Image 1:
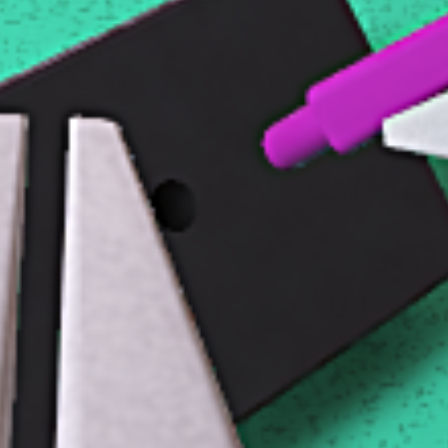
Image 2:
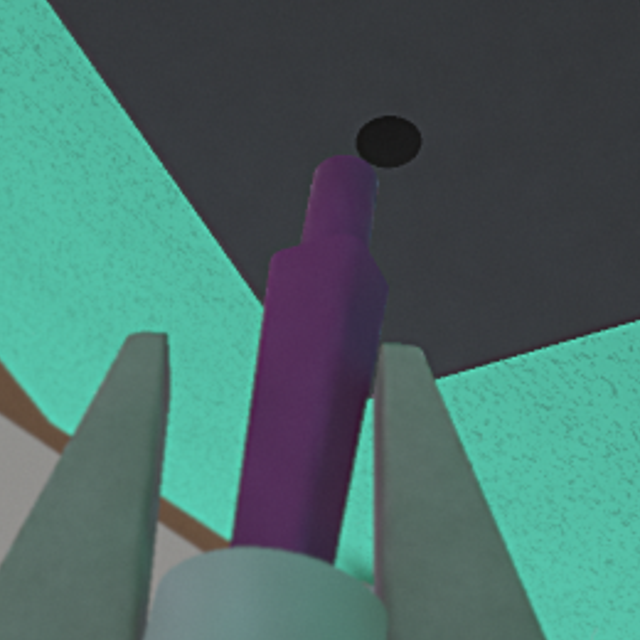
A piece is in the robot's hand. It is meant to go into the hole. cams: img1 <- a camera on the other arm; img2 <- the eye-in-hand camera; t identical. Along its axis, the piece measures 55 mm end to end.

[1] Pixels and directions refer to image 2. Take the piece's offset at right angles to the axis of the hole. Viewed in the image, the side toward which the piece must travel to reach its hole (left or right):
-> Right

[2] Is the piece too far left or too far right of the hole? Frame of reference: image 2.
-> left

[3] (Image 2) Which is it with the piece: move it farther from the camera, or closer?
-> Move it farther from the camera, 6.3 mm.

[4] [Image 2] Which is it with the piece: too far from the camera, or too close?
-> Too close to the camera, 6.3 mm.

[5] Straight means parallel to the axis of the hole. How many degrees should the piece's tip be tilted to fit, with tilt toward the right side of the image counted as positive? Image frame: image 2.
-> -6.1°

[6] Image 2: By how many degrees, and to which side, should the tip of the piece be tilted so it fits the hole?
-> 6.1° to the left

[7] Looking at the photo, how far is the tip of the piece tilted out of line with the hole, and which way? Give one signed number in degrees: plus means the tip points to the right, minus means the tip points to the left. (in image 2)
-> 6.1°
